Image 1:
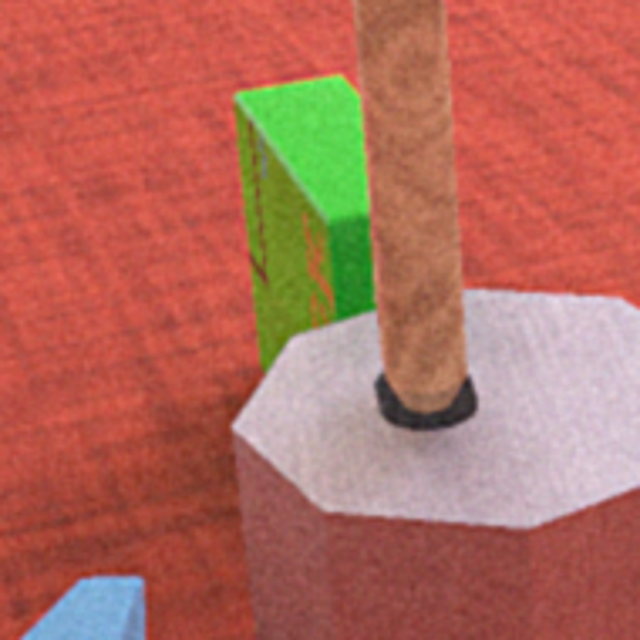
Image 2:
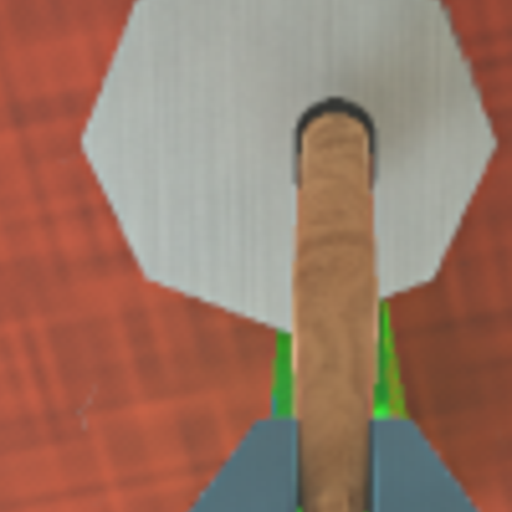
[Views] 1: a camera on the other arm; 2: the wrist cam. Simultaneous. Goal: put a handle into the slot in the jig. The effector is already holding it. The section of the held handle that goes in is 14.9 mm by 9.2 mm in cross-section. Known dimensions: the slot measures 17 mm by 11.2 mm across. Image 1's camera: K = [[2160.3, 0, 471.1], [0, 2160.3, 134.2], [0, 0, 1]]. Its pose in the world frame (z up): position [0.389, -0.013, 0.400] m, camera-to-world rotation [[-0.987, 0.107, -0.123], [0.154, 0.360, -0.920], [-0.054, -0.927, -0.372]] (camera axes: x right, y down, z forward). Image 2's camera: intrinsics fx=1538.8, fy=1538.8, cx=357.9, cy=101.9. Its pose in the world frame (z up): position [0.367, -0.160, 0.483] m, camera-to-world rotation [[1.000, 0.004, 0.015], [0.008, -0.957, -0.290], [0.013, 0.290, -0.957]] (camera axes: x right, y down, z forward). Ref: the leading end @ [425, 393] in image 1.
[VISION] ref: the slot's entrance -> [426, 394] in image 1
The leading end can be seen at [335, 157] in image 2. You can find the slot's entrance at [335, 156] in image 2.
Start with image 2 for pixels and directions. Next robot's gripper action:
It's lined up and straight, so push it straight in.
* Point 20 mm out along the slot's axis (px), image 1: [414, 234]
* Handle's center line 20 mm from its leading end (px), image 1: [414, 232]
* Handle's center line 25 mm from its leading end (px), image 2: [335, 223]
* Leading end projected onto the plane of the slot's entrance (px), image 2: [335, 156]
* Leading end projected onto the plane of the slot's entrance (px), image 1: [426, 394]
